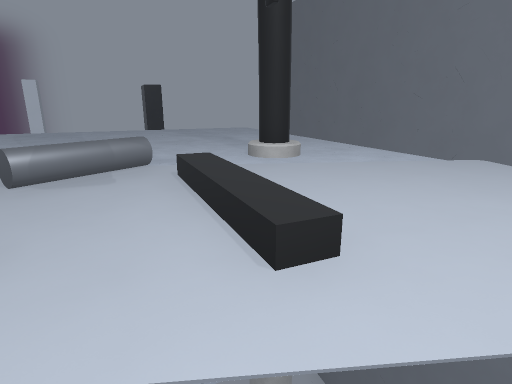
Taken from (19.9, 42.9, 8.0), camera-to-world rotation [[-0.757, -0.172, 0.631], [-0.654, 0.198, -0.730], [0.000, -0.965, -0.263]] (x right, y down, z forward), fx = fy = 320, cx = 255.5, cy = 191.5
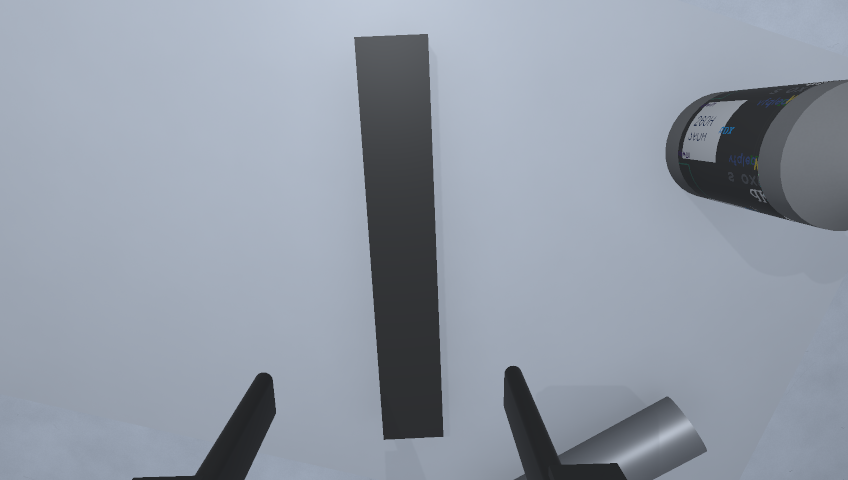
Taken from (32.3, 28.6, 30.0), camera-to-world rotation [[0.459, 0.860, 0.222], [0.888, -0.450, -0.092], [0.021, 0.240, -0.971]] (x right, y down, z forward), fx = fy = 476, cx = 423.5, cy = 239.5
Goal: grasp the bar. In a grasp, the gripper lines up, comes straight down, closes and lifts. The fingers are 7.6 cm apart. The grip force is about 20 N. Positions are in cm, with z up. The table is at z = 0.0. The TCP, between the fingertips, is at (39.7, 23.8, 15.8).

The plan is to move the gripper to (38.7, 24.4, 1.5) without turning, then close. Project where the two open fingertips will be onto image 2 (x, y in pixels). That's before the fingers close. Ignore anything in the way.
(340, 250) and (463, 247)

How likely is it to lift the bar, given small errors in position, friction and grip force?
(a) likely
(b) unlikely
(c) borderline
a

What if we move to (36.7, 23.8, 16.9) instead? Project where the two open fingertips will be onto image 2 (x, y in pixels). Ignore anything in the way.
(211, 334) and (467, 328)

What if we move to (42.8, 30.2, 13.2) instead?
(477, 351) and (672, 346)

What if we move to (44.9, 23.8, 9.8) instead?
(368, 411) and (526, 406)

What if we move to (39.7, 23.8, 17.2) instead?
(261, 420) and (512, 413)

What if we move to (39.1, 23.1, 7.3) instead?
(303, 299) and (454, 295)

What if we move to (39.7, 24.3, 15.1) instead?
(292, 377) and (512, 371)
